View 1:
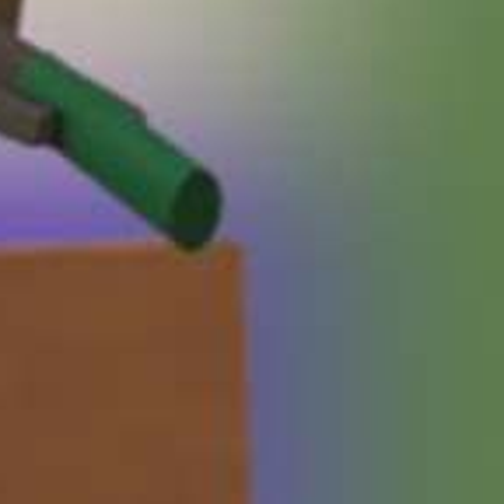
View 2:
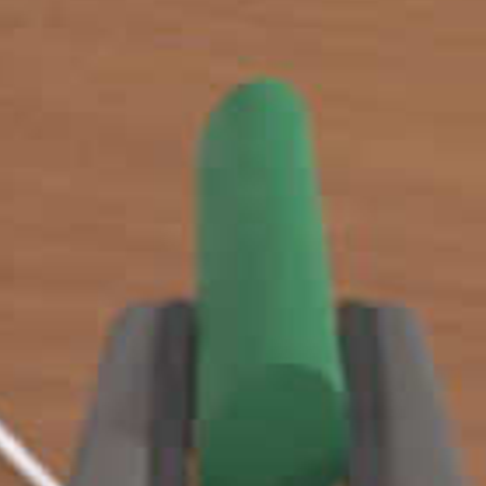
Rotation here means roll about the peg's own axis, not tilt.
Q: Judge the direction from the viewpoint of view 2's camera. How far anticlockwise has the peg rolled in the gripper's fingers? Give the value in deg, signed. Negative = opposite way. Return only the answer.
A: -15
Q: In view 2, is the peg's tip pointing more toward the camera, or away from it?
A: away
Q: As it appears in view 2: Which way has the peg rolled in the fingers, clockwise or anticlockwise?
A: clockwise
